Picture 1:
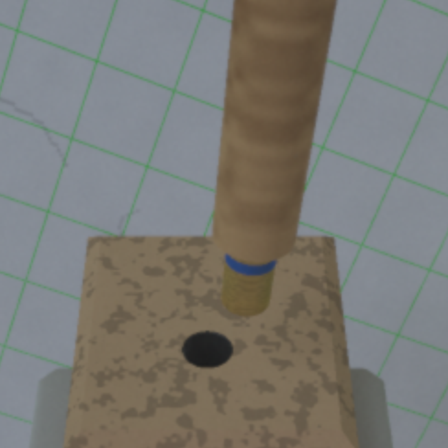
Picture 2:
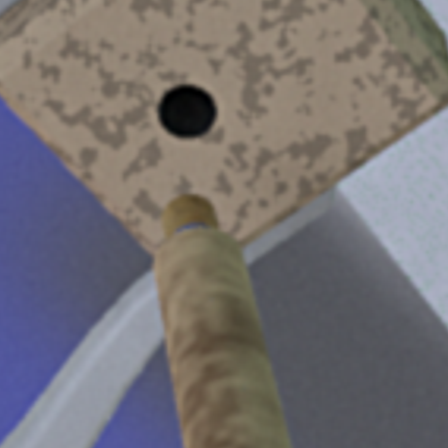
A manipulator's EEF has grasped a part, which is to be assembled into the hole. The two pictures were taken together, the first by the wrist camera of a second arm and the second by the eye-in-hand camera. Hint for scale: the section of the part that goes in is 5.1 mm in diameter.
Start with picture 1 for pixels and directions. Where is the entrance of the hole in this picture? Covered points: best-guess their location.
(207, 349)
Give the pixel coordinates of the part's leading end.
(245, 300)
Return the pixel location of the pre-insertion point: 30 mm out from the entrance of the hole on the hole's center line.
(206, 124)
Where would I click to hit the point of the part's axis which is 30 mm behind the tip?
(281, 24)
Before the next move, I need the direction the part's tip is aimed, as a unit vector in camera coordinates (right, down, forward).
[-0.08, 0.70, 0.71]
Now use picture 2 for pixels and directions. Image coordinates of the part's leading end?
(188, 216)
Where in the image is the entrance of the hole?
(187, 112)
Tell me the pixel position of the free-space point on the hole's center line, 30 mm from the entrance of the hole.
(192, 280)
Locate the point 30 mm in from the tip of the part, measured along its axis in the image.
(230, 412)
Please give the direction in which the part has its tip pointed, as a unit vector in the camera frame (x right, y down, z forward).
[-0.15, -0.68, 0.72]
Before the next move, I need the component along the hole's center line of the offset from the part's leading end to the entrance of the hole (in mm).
10.8 mm
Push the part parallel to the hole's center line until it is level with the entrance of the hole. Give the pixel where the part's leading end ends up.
(186, 160)
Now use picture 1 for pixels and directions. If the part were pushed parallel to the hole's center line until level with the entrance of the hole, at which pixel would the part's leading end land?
(242, 370)
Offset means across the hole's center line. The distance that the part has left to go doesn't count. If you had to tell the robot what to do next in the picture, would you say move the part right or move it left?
I'd say move it left.
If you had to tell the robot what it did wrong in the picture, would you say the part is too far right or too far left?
I'd say it's too far right.
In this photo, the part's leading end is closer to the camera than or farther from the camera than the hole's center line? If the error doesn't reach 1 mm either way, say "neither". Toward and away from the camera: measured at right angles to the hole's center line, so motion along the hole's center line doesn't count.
Closer
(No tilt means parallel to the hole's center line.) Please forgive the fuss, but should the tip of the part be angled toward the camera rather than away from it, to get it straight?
No
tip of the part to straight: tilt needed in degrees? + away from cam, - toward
+4°
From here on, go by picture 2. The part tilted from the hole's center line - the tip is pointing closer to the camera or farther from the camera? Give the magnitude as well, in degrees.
Closer, 1°
